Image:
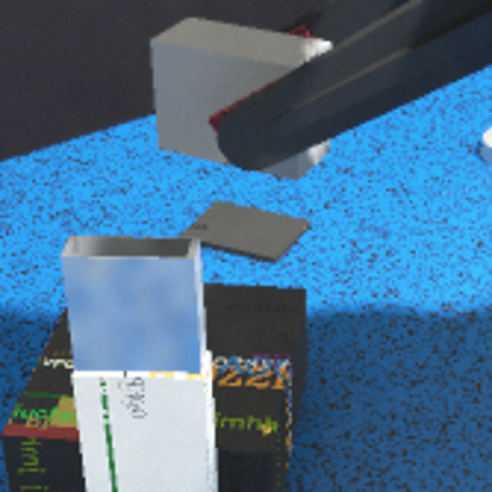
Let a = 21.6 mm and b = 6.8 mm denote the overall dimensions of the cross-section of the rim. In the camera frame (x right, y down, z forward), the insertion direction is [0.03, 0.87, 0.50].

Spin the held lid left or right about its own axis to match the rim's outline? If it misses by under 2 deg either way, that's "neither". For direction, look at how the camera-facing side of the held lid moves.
Right

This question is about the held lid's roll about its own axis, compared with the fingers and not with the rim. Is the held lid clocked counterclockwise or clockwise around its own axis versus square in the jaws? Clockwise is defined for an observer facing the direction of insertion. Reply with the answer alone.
Clockwise

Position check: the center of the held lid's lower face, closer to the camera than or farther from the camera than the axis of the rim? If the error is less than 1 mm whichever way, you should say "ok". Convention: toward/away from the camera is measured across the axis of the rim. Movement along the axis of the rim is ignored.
Farther

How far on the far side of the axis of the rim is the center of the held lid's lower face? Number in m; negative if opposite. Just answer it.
0.014

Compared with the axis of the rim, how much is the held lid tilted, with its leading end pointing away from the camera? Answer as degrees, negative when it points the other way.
0

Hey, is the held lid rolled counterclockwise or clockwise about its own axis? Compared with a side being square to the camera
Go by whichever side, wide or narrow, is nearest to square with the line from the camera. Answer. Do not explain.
Clockwise

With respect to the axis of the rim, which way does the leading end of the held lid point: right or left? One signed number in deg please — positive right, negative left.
0
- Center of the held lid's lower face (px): (243,151)
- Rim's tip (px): (130,246)
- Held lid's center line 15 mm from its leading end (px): (241,68)
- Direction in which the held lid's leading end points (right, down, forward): [0.02, 0.87, 0.50]

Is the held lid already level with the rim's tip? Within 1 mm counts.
No
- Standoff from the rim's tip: 0.009 m
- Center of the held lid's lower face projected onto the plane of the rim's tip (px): (245,198)
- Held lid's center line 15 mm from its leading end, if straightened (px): (240,68)
